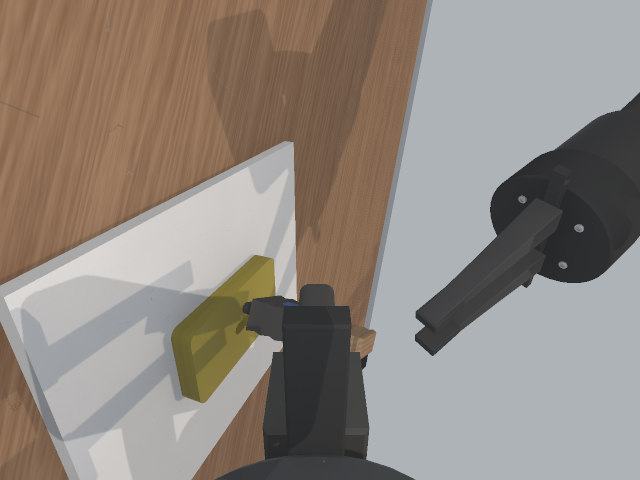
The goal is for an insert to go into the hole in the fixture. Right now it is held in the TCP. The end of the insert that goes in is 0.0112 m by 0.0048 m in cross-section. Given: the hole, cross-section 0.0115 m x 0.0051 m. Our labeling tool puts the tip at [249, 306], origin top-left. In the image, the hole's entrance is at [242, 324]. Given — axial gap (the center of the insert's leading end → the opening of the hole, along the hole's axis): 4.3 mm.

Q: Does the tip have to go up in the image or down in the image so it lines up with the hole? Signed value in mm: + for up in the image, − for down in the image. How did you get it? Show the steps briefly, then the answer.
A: Tip at [249, 306], hole at [242, 324]
Gap along the axis ≈ 4.3 mm
Pushed straight in, it lands at [240, 304]
Its miss has a component of 18.7 px up in the image
Scale that way ≈ 2.34 px/mm
Offset = 18.7 / 2.34 = 8.0 mm
=> -8.0
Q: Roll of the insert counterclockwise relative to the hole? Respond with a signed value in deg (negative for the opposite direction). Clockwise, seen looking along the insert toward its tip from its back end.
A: -29
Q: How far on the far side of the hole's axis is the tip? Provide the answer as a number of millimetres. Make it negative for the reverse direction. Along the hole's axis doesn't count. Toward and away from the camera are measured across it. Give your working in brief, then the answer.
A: Tip at [249, 306], hole at [242, 324]
Gap along the axis ≈ 4.3 mm
Pushed straight in, it lands at [240, 304]
Its miss has a component of 7.7 px closer to the camera
Scale that way ≈ 1.04 px/mm
Offset = 7.7 / 1.04 = 7.4 mm
=> -7.4
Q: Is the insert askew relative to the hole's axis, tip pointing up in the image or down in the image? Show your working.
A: Tip at [249, 306]
50 mm back along its center line: [358, 342]
If it were straight, that would be at [362, 335]
The difference has a component of 7.5 px down in the image
At about 2.65 px/mm, that's 7.5 / 2.65 = 2.8 mm
Its back end leans asin(2.8 / 50) = 3° that way, so its tip points up in the image
=> Up
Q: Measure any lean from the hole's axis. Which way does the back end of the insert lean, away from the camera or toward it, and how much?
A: Toward the camera, 3 degrees.
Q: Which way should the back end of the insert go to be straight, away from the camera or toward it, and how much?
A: Away from the camera, 3 degrees.
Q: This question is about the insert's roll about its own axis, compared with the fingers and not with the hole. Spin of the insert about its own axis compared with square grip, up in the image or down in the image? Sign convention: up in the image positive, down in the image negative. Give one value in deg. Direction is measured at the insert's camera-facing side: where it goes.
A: 29
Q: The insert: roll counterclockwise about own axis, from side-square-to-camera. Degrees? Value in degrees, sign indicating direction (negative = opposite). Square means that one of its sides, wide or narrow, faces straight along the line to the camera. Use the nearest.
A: 14
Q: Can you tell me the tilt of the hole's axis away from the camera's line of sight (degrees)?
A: 64°
